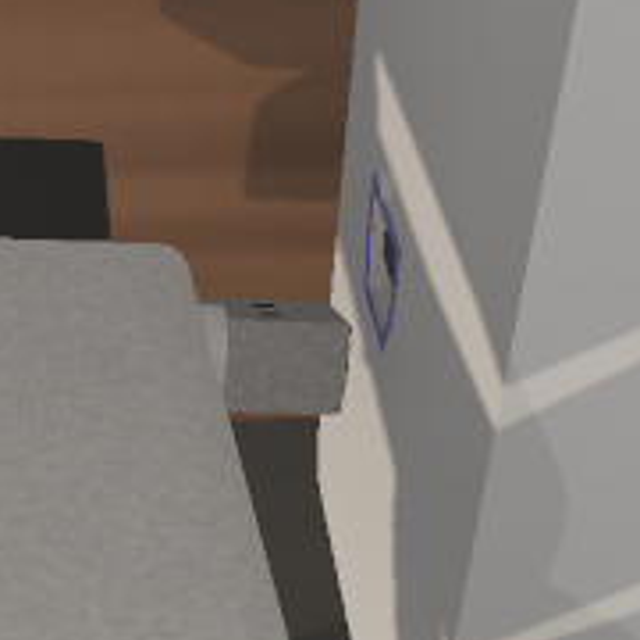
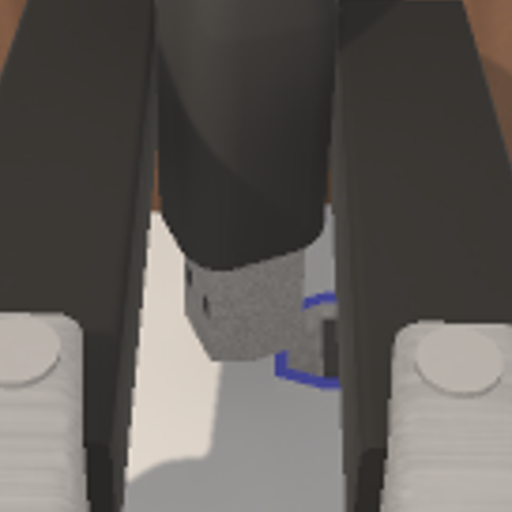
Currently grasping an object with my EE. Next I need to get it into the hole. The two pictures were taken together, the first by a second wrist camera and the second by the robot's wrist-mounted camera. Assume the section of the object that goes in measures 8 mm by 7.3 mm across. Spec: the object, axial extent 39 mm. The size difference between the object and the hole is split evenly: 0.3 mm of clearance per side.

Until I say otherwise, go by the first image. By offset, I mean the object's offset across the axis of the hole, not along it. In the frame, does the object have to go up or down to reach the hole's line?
It has to go up in the frame.

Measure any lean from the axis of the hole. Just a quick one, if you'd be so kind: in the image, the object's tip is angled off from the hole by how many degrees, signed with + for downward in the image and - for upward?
+4°

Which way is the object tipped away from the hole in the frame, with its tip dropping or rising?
dropping

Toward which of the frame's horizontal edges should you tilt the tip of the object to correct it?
Toward the top edge

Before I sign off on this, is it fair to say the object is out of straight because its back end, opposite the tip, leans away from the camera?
No

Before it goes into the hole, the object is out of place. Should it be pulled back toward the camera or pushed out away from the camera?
Pulled back

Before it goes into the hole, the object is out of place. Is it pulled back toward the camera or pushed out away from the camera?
Pushed out
